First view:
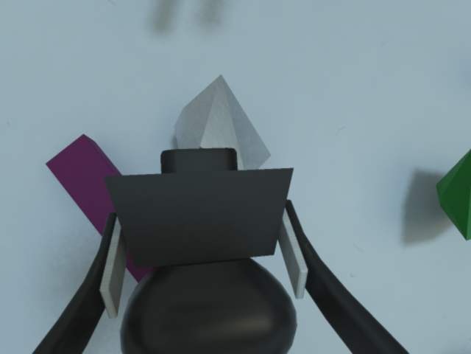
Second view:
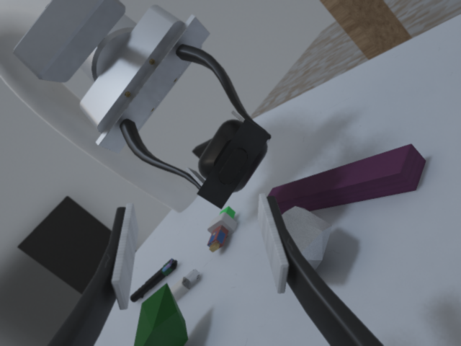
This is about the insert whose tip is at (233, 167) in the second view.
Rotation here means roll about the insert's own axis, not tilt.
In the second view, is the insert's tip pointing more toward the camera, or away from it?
toward
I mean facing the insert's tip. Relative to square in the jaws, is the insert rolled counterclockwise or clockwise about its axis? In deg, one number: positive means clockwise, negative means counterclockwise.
-6
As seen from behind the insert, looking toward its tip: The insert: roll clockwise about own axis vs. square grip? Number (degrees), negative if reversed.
6
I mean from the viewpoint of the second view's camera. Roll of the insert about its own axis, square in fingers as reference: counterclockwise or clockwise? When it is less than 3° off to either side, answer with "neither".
counterclockwise
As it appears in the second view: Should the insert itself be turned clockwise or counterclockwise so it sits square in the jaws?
clockwise
